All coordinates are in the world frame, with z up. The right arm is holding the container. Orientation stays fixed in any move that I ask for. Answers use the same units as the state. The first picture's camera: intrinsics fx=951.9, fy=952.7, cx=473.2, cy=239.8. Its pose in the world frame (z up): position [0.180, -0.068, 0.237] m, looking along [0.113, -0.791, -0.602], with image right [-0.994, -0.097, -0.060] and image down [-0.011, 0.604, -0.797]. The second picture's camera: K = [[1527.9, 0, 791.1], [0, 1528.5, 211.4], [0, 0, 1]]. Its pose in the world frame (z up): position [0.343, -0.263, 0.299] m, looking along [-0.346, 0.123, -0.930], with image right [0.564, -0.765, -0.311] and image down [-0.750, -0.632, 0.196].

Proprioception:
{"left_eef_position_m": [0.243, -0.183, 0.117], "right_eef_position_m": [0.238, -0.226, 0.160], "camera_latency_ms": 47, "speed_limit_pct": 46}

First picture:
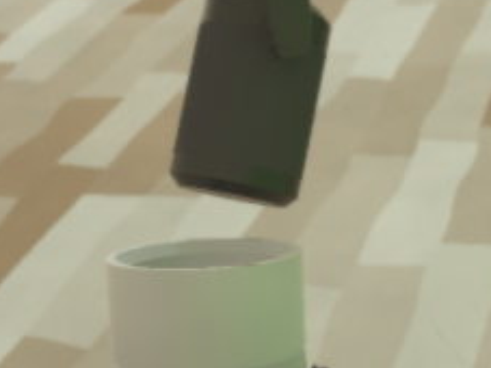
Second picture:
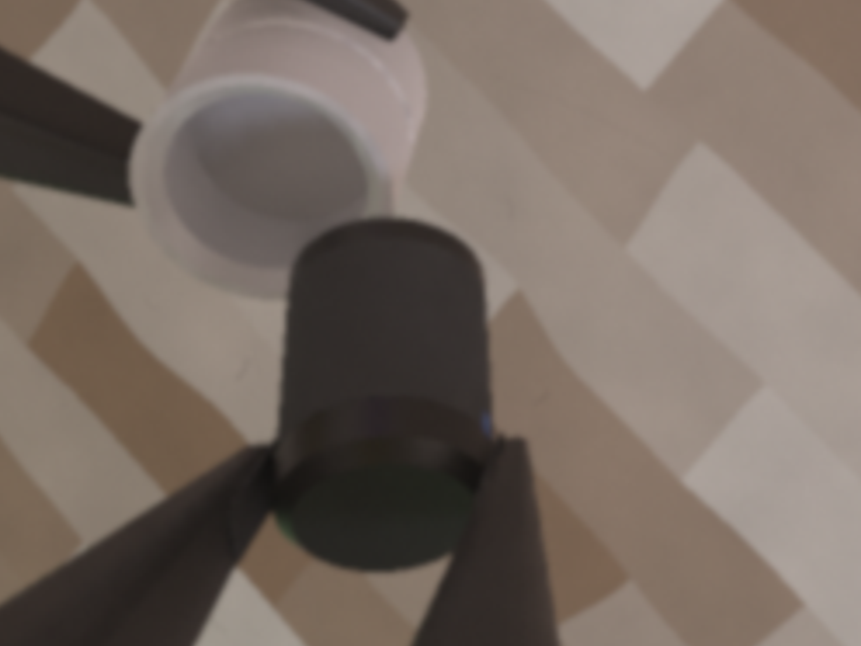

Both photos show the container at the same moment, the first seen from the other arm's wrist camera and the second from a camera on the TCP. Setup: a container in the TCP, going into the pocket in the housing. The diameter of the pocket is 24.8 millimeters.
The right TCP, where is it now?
[0.238, -0.226, 0.160]

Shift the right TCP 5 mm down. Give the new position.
[0.238, -0.226, 0.155]
